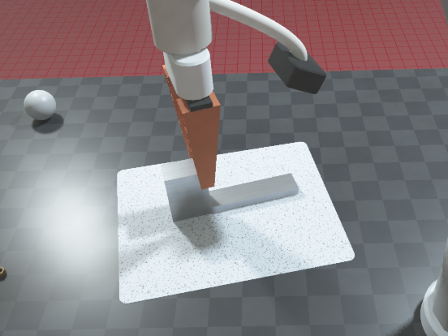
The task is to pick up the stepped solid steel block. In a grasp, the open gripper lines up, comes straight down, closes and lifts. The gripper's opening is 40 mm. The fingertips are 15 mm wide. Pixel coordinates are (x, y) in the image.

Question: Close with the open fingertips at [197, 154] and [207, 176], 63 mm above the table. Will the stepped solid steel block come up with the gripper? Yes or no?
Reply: Yes
